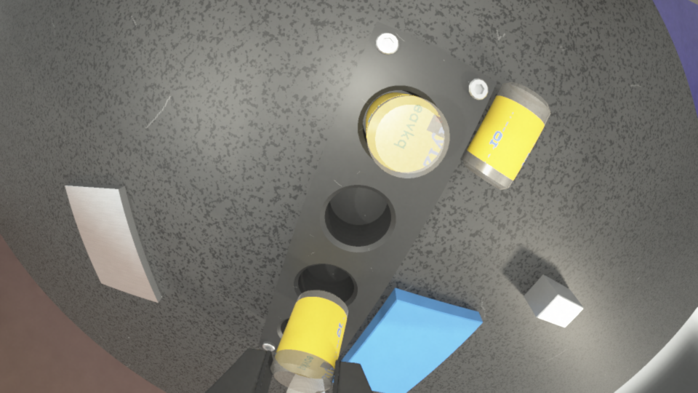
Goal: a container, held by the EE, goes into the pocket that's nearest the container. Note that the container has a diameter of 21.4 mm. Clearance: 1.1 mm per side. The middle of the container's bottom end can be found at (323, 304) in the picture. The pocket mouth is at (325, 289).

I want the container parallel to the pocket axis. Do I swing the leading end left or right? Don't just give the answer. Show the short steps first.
Leading end at (323, 304)
30 mm back along its center line: (303, 366)
If it were straight, that would be at (313, 364)
The difference has a component of 9.3 px left
At about 2.95 px/mm, that's 9.3 / 2.95 = 3.2 mm
Its rear end leans asin(3.2 / 30) = 6° that way, so its leading end points right
Answer: Left
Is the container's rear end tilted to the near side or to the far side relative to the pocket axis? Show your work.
If it were straight, the container would be seen about 46° from end-on
It's seen about 52° from end-on
Its rear end leans 52 - 46 = 6° to the far side, so its leading end points to the near side
Answer: Far side
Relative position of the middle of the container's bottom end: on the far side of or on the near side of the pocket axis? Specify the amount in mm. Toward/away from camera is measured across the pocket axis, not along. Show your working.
Leading end at (323, 304), pocket at (325, 289)
Gap along the axis ≈ 3.8 mm
Pushed straight in, it lands at (324, 297)
Its miss has a component of 9.0 px to the far side
Scale that way ≈ 1.69 px/mm
Offset = 9.0 / 1.69 = 5.3 mm
Answer: 5.3 mm to the far side
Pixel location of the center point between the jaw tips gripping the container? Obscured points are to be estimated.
(303, 363)
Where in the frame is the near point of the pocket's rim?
(329, 267)
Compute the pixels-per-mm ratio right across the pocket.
2.4
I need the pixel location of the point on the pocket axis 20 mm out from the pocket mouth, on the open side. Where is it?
(319, 325)
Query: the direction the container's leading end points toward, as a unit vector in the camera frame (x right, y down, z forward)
[0.15, -0.48, 0.87]
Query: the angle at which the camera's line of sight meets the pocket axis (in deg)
43
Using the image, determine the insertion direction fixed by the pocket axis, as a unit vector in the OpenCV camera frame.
[0.03, -0.41, 0.91]
